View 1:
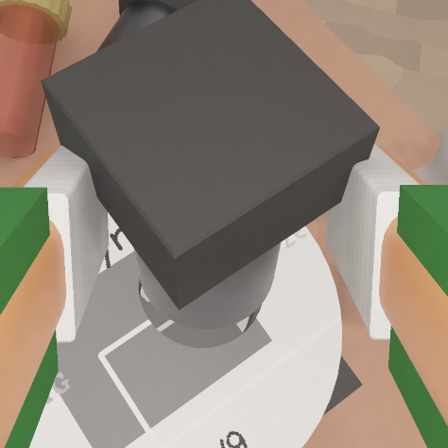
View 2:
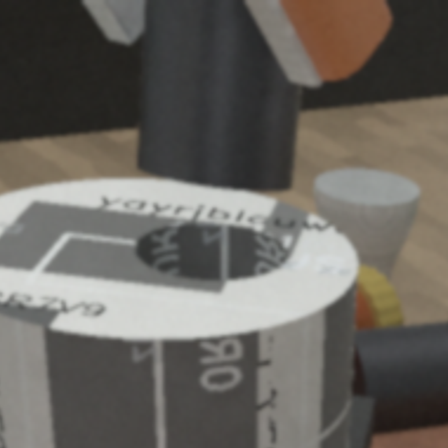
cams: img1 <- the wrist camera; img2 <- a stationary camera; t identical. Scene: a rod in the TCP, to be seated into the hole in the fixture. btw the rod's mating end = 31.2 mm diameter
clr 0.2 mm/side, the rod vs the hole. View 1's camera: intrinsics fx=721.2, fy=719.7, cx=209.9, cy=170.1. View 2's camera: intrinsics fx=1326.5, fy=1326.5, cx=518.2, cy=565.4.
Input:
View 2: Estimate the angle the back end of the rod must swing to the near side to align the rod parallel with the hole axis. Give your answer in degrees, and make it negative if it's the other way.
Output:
11

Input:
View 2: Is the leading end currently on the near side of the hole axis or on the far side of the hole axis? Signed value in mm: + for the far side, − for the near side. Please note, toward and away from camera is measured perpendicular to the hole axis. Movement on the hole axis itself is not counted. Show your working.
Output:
View 2: leading end at (215, 176), hole at (211, 250)
View 1: leading end at (206, 263), hole at (202, 283)
Let g be the gap along the axis, d the offset away from view 2's camera, and s the offset to the right in view 2
s ≈ 0.9 mm
In view 2 it looks 14.9 mm out along the axis: 0.93 g + 0.37 d = 14.9
In view 1 it looks -0.5 mm across the axis (right is positive): -0.92 d + 0.4 s = -0.5
Solving: g = 15.6 mm, d = 0.9 mm
Answer: 0.9

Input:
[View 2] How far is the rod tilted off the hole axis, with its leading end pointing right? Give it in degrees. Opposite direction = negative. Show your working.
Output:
Leading end at (215, 176)
30 mm back along its center line: (226, 19)
If it were straight, that would be at (213, 22)
The difference has a component of 13.0 px right
At about 5.3 px/mm, that's 13.0 / 5.3 = 2.5 mm
Its back end leans asin(2.5 / 30) = 5° that way, so its leading end points left
Answer: -5

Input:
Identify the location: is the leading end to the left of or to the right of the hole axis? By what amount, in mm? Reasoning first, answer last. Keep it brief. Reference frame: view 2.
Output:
Leading end at (215, 176), hole at (211, 250)
Gap along the axis ≈ 15.6 mm
Pushed straight in, it lands at (216, 249)
Its miss has a component of 4.4 px right
Scale that way ≈ 4.87 px/mm
Offset = 4.4 / 4.87 = 0.9 mm
Answer: Right, 0.9 mm
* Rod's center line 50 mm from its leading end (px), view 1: (207, 143)
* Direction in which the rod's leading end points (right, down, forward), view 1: [0.00, 0.52, 0.85]
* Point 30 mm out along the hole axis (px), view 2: (210, 106)
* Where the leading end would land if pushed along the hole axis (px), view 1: (201, 278)
